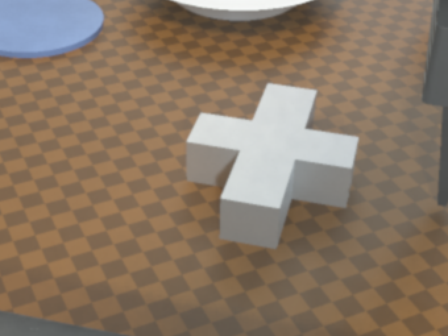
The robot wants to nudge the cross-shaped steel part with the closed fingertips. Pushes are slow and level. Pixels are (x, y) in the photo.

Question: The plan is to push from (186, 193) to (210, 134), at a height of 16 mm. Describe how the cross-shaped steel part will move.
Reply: It slides, and turns clockwise by about 25° (seen from above).

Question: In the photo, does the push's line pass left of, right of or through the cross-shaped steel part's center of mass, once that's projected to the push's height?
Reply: Left of it

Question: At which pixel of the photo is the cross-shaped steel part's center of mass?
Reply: (271, 159)

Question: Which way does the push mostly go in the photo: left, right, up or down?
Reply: up
